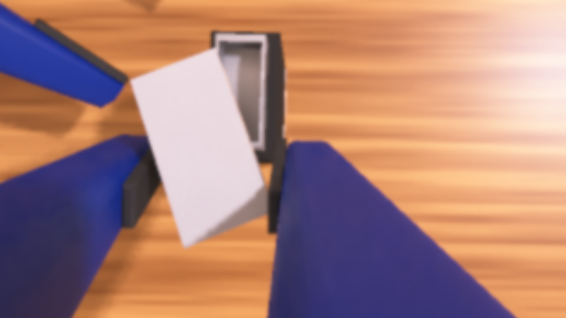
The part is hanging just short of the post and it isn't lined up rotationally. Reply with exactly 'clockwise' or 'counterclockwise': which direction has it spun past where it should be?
counterclockwise
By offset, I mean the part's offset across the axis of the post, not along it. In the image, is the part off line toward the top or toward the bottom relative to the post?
Toward the bottom
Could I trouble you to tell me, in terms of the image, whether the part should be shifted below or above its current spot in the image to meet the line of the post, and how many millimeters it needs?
Above, 12 mm
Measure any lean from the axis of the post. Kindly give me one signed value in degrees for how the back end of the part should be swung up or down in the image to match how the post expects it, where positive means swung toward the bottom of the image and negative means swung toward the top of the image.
+2.4°
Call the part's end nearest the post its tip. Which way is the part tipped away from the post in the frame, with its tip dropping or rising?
dropping
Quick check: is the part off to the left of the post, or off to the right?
It's off to the left.
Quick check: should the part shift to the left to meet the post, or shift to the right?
It should shift to the right.
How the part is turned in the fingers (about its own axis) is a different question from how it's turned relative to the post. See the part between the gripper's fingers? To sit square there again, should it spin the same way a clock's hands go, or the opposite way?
It should spin the same way as a clock's hands, by 23.0°.
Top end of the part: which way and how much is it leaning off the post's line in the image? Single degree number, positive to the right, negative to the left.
1.6°
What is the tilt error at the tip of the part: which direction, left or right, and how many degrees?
Left, 1.6°
